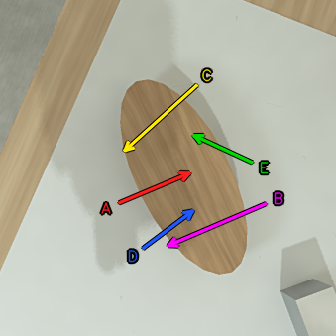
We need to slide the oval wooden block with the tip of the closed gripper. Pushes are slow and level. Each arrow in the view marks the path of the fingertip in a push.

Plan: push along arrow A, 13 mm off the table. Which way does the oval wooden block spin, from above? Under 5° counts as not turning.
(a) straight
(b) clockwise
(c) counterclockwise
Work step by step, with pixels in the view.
The push goes from (119, 202) to (189, 173).
In the view, it goes mostly right.
The center of mass is at (181, 176).
The push's line passes through the center of mass.
Pushing right, through the center of mass, slides it with almost no turn.
Answer: a
